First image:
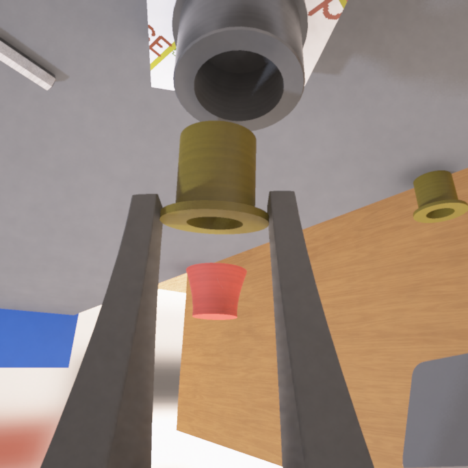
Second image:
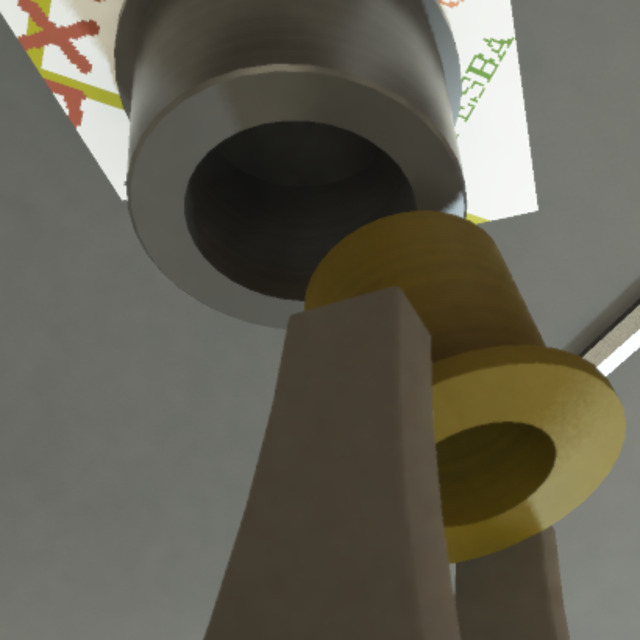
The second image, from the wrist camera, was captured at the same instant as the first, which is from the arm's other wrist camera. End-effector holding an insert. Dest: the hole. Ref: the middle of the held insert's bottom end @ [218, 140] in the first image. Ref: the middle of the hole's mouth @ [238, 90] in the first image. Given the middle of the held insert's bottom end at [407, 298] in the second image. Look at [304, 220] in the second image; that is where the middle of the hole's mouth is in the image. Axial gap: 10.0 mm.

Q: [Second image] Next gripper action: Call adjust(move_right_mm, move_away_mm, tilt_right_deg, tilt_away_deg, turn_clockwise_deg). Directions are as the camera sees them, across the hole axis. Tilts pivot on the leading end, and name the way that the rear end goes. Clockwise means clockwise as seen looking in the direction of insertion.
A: adjust(-9.6, -1.8, -10, 3, 0)
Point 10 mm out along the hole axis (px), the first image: [238, 120]
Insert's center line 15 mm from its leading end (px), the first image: [216, 192]
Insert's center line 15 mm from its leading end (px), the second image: [450, 407]
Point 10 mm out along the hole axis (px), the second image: [309, 291]
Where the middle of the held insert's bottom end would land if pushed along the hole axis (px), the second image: [397, 228]
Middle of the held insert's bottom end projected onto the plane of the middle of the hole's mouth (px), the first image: [219, 112]
